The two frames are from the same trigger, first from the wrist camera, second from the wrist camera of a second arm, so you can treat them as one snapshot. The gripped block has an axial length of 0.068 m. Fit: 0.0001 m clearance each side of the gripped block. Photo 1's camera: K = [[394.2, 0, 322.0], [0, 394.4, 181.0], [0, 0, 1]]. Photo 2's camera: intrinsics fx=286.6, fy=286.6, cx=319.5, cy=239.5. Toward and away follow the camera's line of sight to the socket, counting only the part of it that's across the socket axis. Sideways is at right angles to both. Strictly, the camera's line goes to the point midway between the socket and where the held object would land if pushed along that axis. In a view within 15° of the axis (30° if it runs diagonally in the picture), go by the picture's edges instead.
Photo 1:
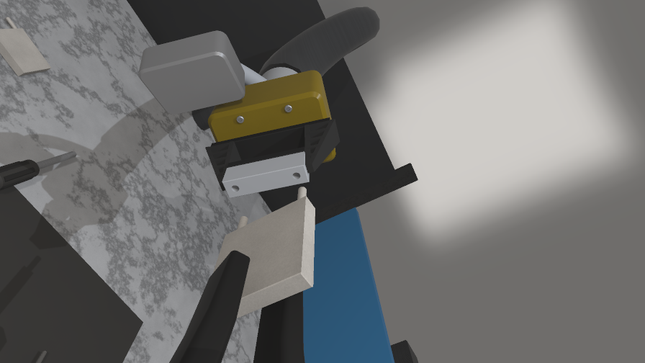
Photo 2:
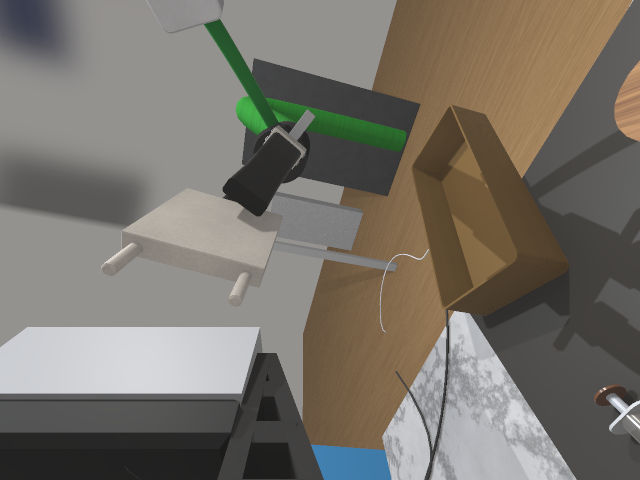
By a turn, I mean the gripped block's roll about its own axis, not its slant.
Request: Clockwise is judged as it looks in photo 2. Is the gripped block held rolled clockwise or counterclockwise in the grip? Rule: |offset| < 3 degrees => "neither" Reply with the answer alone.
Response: Counterclockwise
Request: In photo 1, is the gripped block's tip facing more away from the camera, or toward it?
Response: Away
